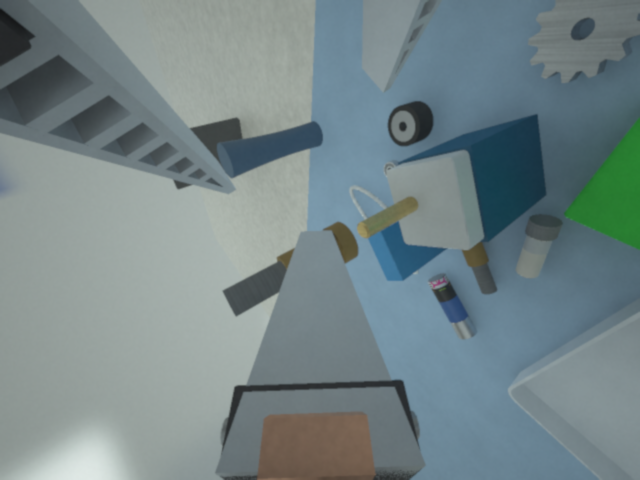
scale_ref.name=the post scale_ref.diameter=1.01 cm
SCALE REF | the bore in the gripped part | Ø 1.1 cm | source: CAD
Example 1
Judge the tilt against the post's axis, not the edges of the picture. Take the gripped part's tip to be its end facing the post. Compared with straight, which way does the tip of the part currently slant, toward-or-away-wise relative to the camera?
Toward the camera
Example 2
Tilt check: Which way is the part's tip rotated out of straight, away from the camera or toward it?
The tip is rotated 6.2° toward the camera.
